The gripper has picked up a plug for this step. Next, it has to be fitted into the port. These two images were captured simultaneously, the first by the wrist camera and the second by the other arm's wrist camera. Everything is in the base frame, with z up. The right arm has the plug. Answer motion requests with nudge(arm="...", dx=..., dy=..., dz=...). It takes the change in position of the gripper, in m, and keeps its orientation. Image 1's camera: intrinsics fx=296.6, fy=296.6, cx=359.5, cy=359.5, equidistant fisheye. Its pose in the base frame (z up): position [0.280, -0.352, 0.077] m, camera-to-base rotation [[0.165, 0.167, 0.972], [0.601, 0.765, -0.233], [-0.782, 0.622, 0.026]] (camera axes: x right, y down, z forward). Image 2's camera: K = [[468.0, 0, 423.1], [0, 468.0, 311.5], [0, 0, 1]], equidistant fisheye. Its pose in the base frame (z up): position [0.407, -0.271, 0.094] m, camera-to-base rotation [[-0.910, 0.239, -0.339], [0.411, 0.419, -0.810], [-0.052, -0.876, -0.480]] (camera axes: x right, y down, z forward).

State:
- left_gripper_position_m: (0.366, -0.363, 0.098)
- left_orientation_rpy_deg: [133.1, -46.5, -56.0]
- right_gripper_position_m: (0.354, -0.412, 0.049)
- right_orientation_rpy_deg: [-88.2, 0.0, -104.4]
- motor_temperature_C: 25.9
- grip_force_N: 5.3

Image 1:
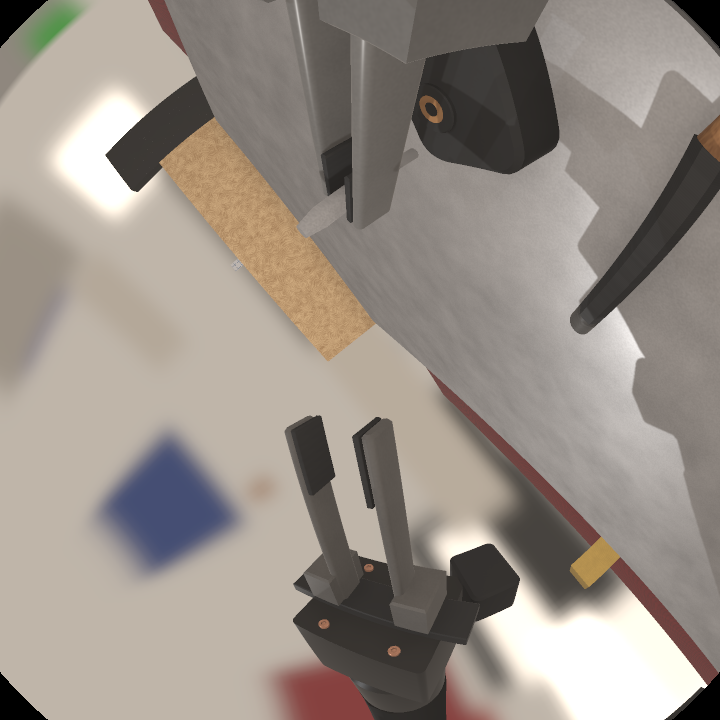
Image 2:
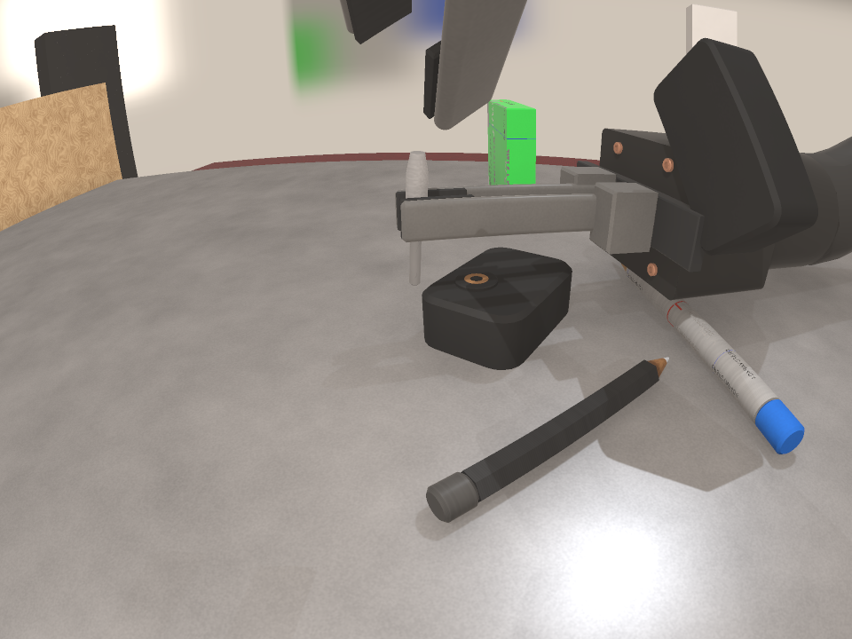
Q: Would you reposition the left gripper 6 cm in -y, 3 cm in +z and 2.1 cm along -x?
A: nudge(arm="left", dx=-0.021, dy=-0.060, dz=0.030)
